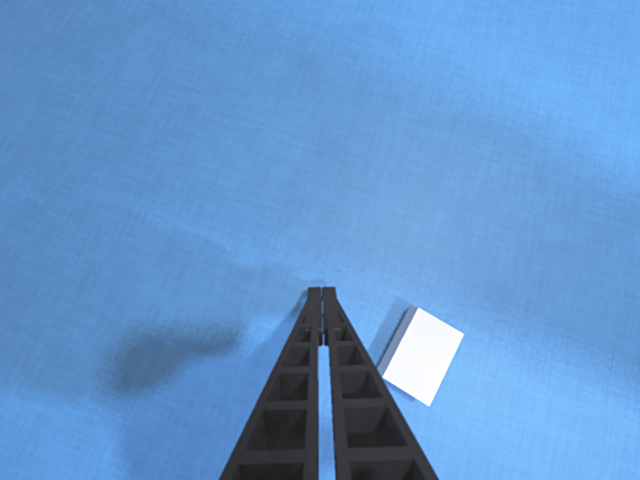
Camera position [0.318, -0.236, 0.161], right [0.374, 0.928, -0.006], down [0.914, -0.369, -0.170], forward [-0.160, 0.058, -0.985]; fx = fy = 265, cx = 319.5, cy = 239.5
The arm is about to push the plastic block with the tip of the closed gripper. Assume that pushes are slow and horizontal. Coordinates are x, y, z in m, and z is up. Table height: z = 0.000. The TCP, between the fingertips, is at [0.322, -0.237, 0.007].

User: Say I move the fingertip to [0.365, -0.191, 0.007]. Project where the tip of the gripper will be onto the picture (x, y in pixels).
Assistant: [428, 335]

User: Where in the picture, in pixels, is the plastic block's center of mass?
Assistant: [419, 352]

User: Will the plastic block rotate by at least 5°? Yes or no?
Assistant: Yes
